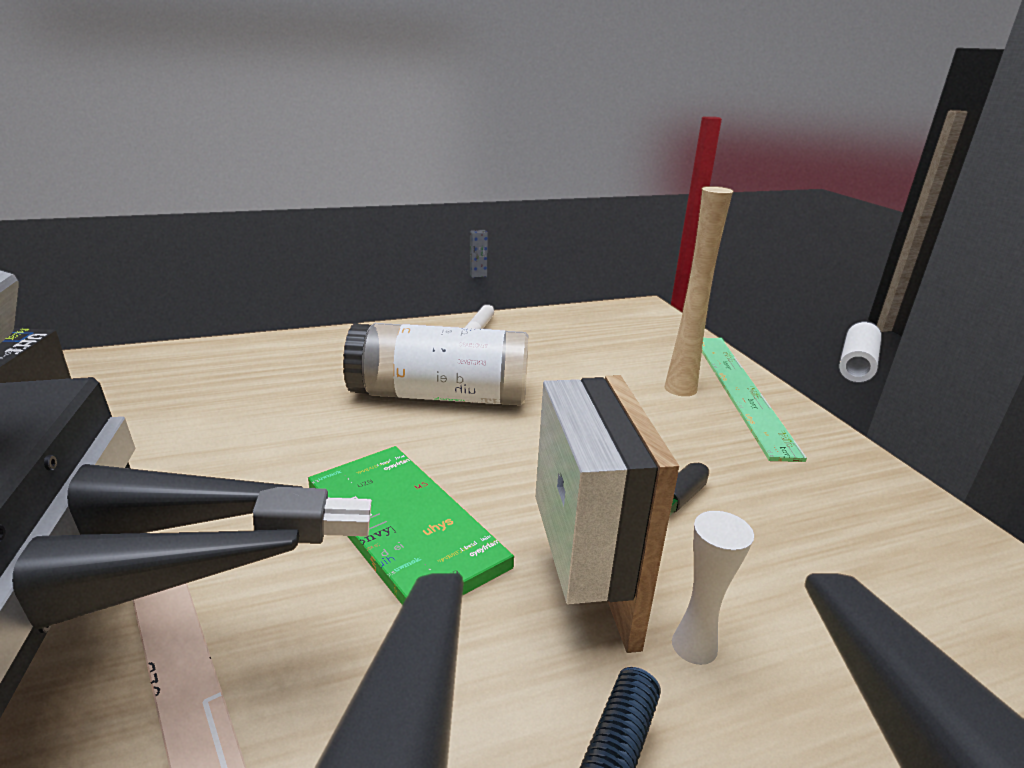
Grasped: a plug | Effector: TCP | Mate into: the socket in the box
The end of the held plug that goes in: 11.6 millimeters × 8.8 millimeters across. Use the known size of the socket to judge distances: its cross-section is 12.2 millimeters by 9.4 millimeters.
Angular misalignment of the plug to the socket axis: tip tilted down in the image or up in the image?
Down
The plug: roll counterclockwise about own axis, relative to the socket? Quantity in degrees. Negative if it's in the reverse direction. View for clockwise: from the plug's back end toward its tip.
-1
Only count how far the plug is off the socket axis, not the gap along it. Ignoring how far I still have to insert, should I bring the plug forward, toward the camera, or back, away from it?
I should bring it back.
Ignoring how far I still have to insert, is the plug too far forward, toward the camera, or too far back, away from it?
It's too far forward.
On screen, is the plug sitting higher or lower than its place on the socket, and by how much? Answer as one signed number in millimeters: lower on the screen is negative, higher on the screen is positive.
-6 mm
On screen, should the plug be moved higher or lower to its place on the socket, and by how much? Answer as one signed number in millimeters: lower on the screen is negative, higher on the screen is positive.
+6 mm
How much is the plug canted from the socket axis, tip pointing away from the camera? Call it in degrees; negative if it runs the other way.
2
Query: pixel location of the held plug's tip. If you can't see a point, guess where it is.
(369, 517)
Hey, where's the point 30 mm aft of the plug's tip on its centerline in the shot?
(279, 514)
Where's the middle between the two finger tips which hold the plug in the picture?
(301, 516)
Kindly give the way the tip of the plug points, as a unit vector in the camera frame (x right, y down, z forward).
[0.98, 0.07, 0.17]
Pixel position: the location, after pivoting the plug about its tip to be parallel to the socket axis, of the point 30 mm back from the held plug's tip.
(279, 523)
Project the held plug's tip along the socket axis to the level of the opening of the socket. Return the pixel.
(569, 504)
